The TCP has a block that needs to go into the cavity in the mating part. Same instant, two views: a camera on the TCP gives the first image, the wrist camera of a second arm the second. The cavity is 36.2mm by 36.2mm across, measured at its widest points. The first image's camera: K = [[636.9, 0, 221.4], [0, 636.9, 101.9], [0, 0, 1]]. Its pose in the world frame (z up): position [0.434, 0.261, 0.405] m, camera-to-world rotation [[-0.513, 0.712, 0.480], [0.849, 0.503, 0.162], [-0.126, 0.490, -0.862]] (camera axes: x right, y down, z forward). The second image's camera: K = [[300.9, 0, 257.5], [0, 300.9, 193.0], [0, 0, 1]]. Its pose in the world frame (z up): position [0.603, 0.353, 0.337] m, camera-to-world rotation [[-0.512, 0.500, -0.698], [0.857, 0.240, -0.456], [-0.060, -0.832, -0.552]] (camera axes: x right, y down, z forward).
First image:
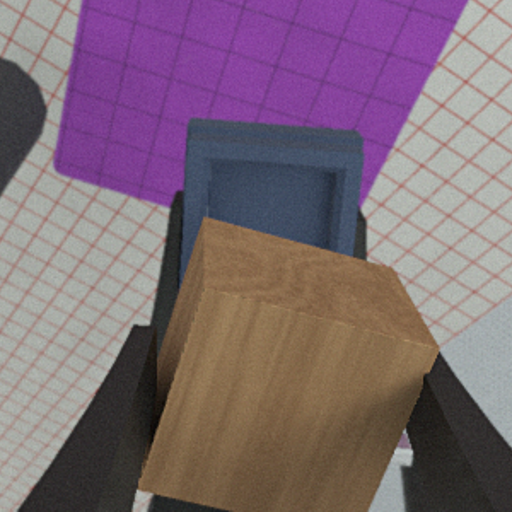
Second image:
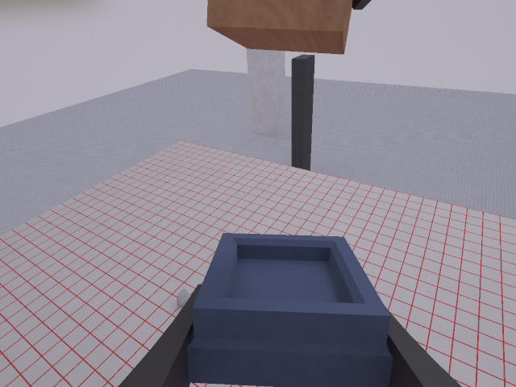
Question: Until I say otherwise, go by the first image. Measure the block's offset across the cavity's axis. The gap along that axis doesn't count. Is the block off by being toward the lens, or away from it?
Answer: Toward the lens, 10 mm.
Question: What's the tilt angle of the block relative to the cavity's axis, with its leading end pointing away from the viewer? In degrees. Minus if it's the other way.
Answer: -3.4
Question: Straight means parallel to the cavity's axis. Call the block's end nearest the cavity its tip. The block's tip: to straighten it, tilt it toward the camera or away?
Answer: Away, by 3.4°.
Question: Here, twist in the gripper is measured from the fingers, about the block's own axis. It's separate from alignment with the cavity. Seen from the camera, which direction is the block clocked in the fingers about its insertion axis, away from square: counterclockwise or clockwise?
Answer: clockwise
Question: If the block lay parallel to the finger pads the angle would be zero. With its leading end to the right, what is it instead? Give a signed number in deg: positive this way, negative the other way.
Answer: -4.4
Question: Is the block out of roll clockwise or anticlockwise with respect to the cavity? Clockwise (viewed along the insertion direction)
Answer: Clockwise
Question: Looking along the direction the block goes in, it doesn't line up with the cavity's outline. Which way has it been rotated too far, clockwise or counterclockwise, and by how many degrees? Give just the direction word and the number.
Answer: clockwise 13.2
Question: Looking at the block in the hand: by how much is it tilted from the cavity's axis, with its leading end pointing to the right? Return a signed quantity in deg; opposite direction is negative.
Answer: -4.1
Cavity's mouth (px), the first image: (268, 229)
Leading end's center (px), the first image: (268, 327)
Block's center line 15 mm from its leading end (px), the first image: (278, 383)
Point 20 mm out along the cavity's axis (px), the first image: (270, 259)
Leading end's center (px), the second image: (284, 42)
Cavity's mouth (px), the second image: (285, 264)
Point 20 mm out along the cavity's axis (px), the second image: (288, 206)
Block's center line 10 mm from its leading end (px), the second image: (288, 4)
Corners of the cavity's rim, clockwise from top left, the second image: (237, 239), (330, 242), (356, 298), (222, 293)
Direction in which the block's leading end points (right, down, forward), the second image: [-0.09, 0.95, 0.31]
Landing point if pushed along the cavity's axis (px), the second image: (277, 251)
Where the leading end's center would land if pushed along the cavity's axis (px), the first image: (262, 197)
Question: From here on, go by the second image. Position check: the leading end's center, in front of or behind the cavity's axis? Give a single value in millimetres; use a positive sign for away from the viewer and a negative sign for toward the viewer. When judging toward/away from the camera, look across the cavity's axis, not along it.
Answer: 9
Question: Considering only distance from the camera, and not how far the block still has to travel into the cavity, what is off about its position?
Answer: It is too far from the camera
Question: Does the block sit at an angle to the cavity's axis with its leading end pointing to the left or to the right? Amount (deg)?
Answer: 4.7° left
